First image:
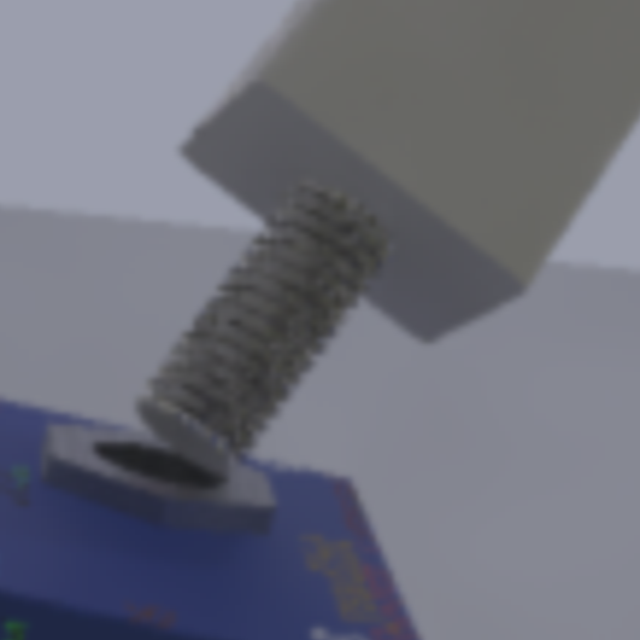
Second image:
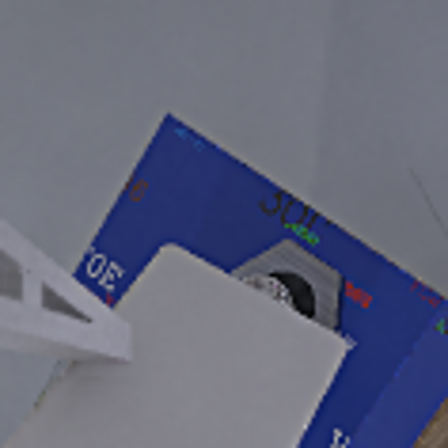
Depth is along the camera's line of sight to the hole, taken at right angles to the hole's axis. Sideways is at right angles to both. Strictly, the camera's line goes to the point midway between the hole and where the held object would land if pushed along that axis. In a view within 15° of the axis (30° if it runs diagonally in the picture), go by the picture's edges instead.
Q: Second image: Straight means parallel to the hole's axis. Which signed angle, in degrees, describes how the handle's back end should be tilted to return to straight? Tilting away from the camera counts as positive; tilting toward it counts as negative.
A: +22°
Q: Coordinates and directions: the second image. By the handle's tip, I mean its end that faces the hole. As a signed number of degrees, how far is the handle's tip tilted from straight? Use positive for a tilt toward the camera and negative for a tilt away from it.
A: -22°
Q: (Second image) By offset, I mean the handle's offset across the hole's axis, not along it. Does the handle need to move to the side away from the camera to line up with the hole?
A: No
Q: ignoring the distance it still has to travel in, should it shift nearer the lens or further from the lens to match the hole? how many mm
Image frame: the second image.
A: nearer the lens, 1.6 mm
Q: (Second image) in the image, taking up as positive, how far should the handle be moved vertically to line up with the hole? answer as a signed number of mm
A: +0.9 mm
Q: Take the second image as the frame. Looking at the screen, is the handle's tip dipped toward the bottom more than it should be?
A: No
